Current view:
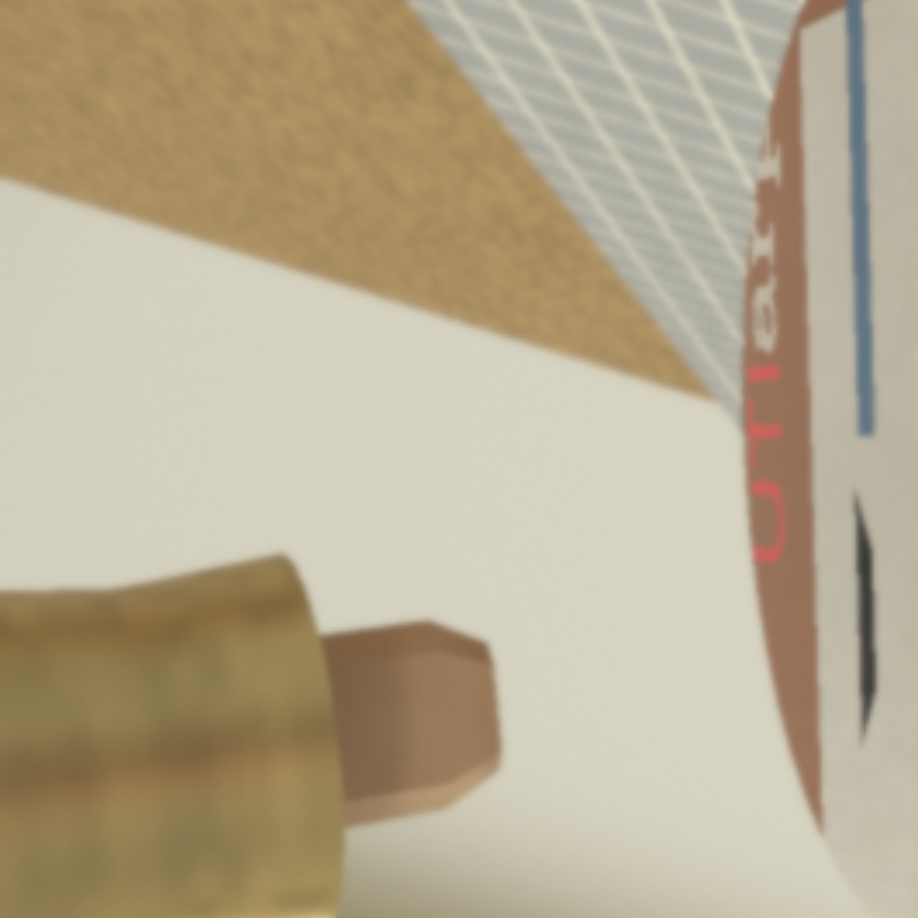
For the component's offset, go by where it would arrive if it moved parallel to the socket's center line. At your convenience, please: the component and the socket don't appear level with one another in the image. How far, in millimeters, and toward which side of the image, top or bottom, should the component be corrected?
Toward the top, 2.1 mm
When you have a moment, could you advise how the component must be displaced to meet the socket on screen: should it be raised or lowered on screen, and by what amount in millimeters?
Raised, 2.1 mm
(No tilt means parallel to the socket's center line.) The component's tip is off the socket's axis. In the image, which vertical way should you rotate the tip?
Down
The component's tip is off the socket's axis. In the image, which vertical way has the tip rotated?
Up
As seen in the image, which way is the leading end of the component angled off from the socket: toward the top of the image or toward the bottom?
top
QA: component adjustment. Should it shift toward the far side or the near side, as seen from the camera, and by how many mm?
Near side, 6.0 mm
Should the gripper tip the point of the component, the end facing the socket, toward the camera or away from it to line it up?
Toward the camera
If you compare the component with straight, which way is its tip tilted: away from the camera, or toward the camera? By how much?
Away from the camera, 5.5 degrees
